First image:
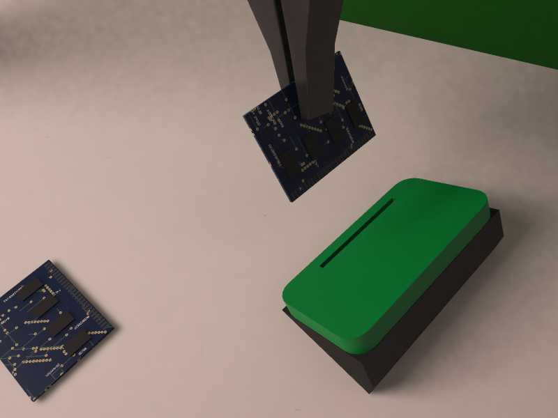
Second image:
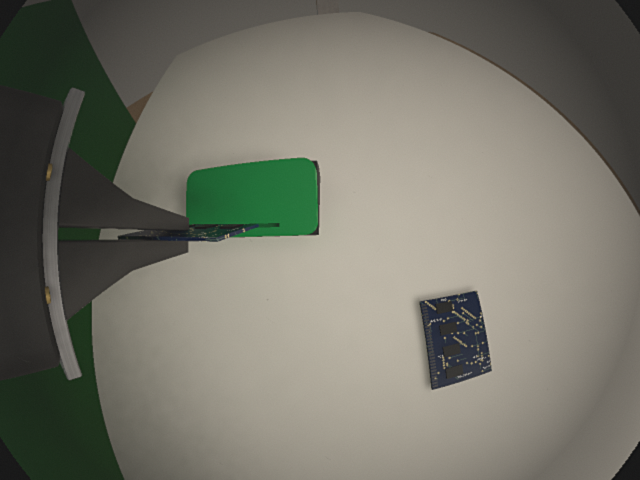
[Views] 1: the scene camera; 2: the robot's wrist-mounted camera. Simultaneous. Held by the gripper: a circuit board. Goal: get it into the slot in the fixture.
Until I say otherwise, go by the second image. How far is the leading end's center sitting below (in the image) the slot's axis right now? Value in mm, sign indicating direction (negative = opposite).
-0.2

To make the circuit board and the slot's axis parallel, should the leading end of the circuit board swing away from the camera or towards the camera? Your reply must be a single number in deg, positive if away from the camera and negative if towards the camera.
-1

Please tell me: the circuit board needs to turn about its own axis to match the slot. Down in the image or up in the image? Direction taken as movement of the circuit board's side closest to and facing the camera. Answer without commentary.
up

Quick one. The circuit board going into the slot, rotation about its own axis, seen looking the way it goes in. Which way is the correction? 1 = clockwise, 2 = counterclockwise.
2

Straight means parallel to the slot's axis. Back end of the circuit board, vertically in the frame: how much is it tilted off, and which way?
7°, down

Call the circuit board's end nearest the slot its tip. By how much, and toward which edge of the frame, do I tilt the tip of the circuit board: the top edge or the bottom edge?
7° toward the bottom edge
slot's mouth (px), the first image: (359, 231)
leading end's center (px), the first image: (335, 167)
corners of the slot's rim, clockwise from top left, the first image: (319, 266), (392, 197), (396, 198), (322, 267)
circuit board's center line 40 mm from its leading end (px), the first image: (298, 91)
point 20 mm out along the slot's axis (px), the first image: (347, 200)
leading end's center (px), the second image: (211, 225)
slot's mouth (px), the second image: (240, 226)
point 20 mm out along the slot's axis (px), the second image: (227, 226)
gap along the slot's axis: 39.9 mm
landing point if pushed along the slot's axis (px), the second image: (240, 226)
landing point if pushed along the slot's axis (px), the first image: (359, 231)
